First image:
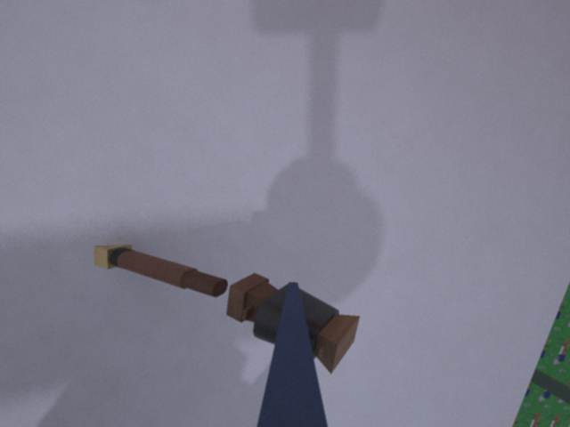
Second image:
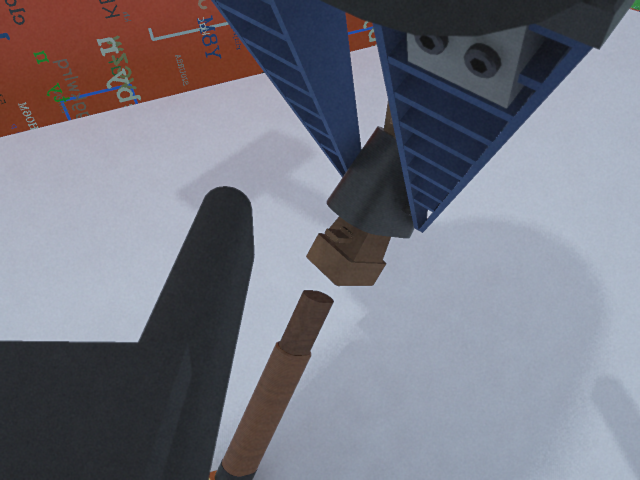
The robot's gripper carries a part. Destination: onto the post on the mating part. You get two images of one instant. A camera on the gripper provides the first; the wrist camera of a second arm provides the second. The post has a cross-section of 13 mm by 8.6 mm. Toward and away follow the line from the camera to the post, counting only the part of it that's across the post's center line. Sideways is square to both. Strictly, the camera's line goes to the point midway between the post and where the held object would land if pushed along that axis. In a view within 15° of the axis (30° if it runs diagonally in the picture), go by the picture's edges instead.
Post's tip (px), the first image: x=220, y=288
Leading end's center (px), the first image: x=240, y=293
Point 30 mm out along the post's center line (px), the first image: x=268, y=303
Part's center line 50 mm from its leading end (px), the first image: x=326, y=333
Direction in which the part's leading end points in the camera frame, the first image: [-0.85, -0.26, 0.46]
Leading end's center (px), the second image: x=340, y=271
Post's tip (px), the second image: x=318, y=296
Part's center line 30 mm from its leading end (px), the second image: x=382, y=197
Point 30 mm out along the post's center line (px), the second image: x=354, y=219
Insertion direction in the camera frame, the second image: [-0.40, 0.89, 0.23]
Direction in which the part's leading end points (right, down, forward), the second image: [-0.45, 0.83, 0.33]
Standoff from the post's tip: 10.9 mm
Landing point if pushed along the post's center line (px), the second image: x=327, y=298
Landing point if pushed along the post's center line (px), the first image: x=224, y=287

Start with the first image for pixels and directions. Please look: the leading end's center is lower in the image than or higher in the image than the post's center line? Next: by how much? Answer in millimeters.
Higher, 0.7 mm

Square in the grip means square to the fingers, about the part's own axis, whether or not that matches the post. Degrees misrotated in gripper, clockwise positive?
+15°

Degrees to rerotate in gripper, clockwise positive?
-15°

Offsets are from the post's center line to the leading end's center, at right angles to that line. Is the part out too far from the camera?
Yes

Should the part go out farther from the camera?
No

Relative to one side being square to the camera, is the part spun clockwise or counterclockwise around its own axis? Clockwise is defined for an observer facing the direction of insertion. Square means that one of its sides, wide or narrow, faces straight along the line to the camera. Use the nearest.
Counterclockwise

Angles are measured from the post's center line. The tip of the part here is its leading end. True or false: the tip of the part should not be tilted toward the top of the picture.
True

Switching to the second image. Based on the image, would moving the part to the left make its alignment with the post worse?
No

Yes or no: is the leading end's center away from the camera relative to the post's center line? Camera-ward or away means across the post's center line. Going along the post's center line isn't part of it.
Yes
